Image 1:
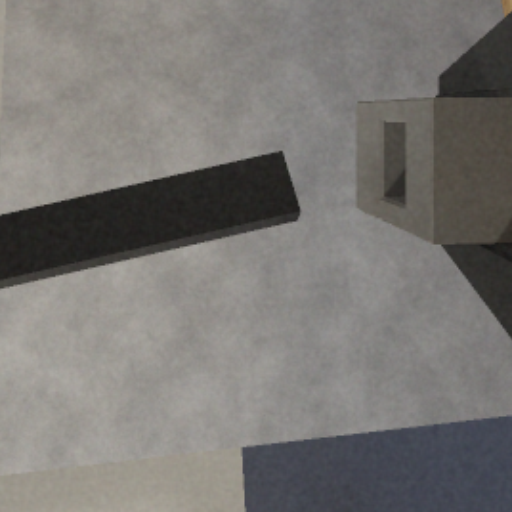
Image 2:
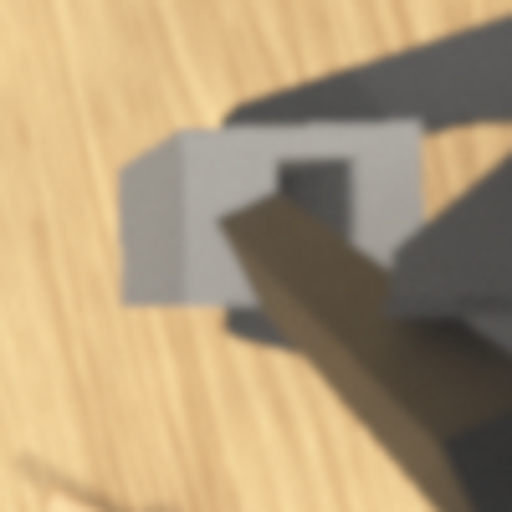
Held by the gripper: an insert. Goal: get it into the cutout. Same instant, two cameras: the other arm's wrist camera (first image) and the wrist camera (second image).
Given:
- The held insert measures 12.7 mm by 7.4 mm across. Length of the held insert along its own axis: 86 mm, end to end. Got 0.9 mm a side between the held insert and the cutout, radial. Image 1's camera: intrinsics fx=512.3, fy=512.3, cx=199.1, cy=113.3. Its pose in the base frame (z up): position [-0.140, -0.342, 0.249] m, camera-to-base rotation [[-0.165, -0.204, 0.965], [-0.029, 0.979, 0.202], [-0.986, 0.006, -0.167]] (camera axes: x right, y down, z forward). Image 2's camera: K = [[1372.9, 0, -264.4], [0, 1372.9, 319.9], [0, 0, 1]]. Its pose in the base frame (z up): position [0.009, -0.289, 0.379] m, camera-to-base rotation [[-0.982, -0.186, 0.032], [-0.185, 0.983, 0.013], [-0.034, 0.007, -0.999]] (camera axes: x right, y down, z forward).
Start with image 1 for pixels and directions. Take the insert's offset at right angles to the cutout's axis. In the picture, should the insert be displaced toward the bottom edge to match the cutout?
No
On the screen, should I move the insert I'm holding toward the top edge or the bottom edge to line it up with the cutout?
top
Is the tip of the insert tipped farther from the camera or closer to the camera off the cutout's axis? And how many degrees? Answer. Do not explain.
Closer, 6 degrees
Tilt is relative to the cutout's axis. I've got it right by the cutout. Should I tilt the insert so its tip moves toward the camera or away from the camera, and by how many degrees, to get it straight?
Tip away from the camera, 6°
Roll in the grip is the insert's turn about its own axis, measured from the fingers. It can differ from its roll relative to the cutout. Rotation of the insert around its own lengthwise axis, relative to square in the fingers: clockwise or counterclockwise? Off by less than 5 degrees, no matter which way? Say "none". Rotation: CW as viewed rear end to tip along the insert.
Counterclockwise
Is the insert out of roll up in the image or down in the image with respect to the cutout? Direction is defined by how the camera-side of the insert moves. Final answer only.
Up
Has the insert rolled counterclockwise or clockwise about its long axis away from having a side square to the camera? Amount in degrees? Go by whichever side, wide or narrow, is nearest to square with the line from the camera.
Counterclockwise, 16 degrees
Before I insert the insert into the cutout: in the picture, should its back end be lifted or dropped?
Lifted
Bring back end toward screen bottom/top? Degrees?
Toward screen top, 12°
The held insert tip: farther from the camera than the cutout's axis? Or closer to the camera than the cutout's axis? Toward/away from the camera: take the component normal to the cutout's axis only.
Farther
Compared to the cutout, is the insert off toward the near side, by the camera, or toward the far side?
Toward the far side, 11.0 mm.
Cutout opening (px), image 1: (391,161)
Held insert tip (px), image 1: (290,185)
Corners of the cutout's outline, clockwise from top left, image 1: (380,121), (403,122), (403,205), (380,196)
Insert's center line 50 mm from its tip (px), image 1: (47,241)
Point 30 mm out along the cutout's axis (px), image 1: (230,162)
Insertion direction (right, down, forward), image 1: [1.00, 0.00, 0.09]
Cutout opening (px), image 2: (315,211)
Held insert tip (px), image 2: (268,251)
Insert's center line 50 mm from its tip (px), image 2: (382,356)
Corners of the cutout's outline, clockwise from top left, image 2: (278,156), (351,154), (353,266), (280,267)
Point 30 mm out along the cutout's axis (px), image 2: (401,189)
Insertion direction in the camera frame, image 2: [0.11, 0.00, 0.99]
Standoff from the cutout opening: 16.3 mm
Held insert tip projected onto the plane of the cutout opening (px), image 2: (234,257)
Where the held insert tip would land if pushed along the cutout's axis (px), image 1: (368,184)
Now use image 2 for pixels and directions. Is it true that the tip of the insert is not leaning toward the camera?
Yes
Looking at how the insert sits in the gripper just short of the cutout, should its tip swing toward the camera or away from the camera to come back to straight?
Its tip should swing 7° toward the camera.
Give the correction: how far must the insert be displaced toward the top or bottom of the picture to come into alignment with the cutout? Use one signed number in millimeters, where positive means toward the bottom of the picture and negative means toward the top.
-3.7 mm
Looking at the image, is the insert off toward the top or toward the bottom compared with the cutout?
It's off toward the bottom of the image.
